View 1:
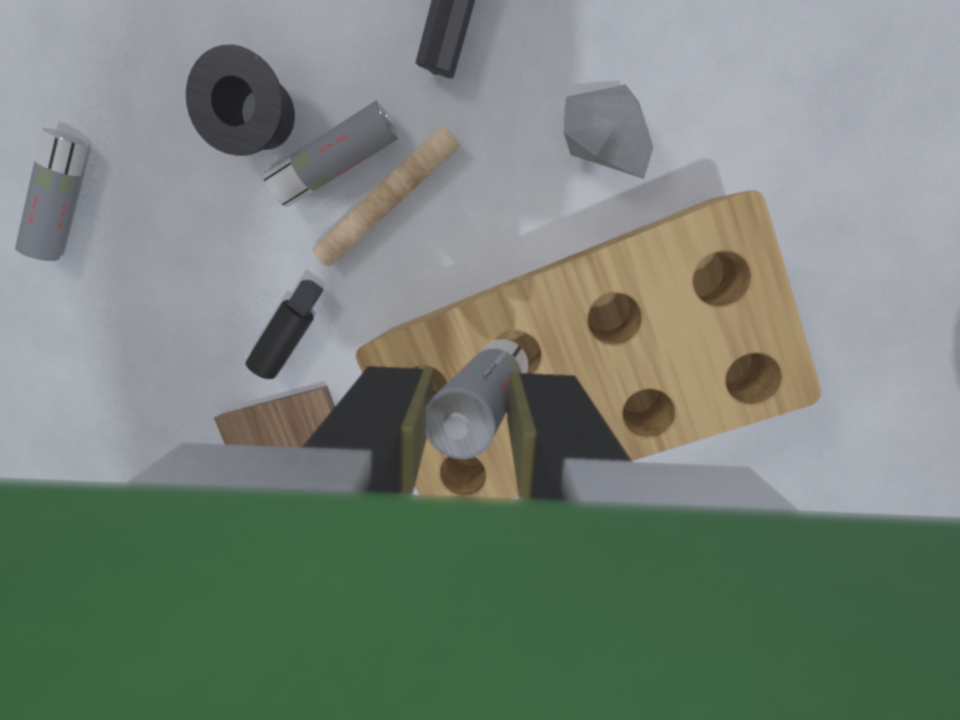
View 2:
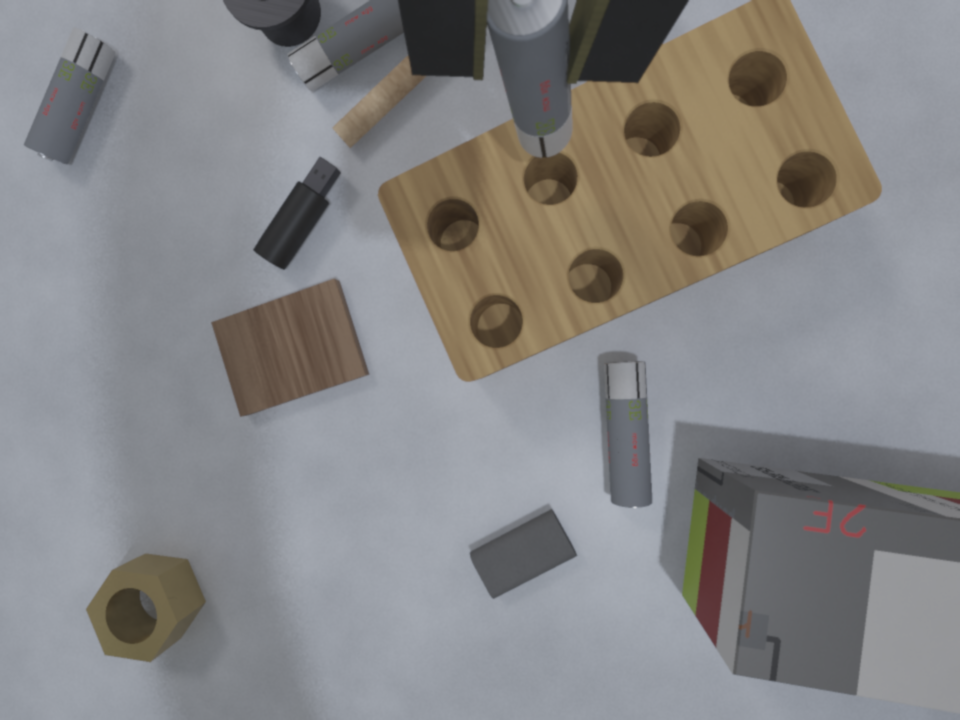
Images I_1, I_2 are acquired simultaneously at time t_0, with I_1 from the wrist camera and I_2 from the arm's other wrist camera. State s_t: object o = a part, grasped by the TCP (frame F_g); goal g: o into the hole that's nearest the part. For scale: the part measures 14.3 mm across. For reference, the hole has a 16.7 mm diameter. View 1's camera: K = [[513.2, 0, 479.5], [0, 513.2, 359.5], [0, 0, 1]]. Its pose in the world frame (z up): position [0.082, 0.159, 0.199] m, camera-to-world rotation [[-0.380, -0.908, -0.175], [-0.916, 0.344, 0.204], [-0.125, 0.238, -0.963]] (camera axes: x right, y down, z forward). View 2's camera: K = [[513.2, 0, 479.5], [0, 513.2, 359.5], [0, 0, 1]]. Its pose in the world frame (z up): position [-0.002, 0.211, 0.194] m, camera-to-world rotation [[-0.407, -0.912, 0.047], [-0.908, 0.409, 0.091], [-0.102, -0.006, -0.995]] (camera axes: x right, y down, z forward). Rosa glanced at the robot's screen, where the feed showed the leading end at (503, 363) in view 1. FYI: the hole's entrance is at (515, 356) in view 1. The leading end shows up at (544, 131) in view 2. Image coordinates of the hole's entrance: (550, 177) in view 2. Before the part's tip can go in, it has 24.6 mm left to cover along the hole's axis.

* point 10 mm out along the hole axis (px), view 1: (514, 363)
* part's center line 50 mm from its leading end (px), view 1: (457, 424)
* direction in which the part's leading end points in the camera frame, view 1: [0.22, -0.23, 0.95]
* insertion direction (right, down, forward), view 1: [0.13, -0.24, 0.96]
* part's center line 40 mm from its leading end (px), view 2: (530, 34)
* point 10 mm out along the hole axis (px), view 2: (551, 165)
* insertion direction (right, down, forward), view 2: [0.10, 0.01, 0.99]
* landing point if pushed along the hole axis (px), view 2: (543, 166)
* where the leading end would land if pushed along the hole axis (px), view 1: (509, 345)
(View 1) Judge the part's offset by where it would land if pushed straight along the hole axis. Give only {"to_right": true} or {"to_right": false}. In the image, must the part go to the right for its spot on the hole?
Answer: {"to_right": true}
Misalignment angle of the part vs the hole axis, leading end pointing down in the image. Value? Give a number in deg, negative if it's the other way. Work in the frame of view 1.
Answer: 0.5
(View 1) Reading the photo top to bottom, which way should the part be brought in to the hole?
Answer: Toward the bottom
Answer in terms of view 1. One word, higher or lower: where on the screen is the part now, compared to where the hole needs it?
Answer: higher
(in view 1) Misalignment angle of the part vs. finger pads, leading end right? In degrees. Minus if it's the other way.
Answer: 12.7
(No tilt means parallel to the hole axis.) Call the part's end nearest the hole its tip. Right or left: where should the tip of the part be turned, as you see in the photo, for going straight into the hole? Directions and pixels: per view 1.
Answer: left
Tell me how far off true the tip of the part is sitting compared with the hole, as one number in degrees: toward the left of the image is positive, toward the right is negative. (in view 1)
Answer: -5.2°
